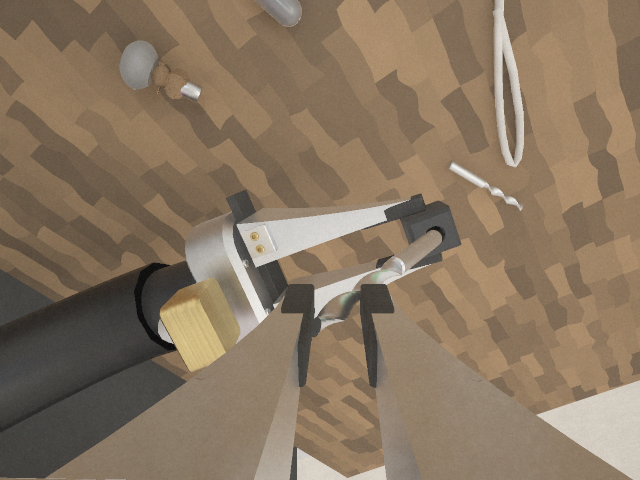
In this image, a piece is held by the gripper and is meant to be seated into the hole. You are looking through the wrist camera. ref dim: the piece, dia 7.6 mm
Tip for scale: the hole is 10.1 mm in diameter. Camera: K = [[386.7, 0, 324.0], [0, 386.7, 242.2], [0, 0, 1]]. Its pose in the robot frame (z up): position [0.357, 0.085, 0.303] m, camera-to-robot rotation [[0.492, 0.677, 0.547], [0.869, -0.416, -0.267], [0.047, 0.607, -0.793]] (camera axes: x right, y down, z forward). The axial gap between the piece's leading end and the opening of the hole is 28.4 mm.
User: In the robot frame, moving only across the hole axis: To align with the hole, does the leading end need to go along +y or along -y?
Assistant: +y
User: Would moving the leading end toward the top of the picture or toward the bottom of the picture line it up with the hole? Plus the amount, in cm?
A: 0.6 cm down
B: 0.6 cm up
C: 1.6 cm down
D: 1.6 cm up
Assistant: A
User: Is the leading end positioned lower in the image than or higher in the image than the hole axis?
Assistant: higher
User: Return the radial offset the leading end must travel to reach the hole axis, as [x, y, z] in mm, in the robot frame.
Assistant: [8.3, 4.1, 2.8]
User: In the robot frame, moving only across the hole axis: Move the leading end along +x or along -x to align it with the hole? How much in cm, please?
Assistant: 0.8 cm +x
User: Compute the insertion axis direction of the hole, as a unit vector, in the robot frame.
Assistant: [0.38, -0.13, -0.92]
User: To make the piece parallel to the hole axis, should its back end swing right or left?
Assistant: right
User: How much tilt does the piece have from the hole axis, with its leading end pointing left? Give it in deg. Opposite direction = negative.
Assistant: -34
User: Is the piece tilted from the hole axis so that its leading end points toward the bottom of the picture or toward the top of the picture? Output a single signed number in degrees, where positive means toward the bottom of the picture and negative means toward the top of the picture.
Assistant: -5
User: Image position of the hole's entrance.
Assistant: [435, 235]
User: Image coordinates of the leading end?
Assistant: [434, 237]
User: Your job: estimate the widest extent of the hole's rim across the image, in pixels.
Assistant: 20
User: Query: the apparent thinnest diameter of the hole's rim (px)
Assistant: 18
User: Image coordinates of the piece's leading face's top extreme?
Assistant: [434, 231]
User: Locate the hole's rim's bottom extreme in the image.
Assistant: [434, 244]
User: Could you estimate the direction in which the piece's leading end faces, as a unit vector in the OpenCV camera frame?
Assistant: [0.58, -0.28, 0.76]
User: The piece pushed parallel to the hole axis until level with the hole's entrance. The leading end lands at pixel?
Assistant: [421, 224]
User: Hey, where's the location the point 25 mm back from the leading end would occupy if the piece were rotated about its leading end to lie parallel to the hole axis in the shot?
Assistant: [450, 252]
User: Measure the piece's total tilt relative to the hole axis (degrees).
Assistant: 34
